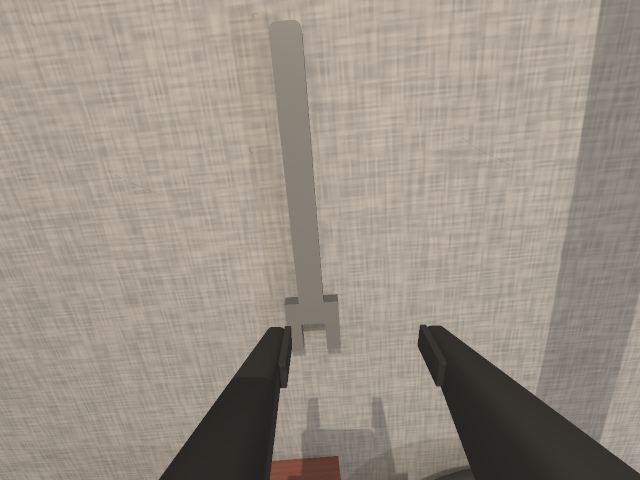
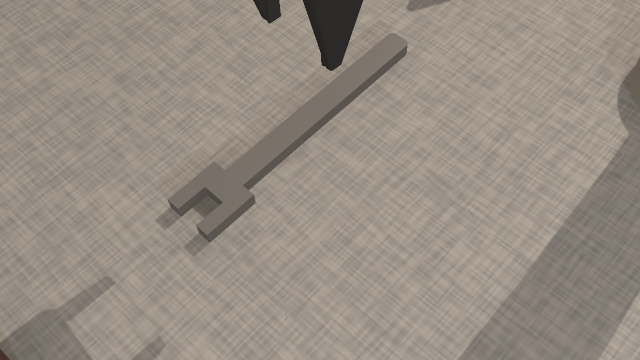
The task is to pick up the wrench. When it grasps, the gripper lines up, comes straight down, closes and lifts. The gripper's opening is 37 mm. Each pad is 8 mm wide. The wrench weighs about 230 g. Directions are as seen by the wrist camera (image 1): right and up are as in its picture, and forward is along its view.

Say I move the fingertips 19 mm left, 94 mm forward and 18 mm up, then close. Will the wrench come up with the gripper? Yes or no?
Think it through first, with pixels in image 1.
Open fingertips: (275, 256) and (336, 255)
Their height above the table: 5 mm
Way in: clear.
The fingers overlap it by 4 mm from their tips.
Width at the pads: 15 mm
Once gripped, the pads press on it head-on.
Weight: about 230 g
Center of mass: (304, 227), 18 mm horizontally from the middle of where it's gripped
The pads can hold that.
Answer: Yes

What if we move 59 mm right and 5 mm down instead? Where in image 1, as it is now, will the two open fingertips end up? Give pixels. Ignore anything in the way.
(493, 351) and (620, 350)

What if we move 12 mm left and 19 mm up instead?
(251, 271) and (378, 270)

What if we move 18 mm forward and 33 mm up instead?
(296, 224) and (401, 223)

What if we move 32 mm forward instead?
(299, 310) and (392, 309)

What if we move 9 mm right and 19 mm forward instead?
(320, 318) and (424, 317)

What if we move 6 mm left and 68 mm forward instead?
(293, 294) and (365, 293)
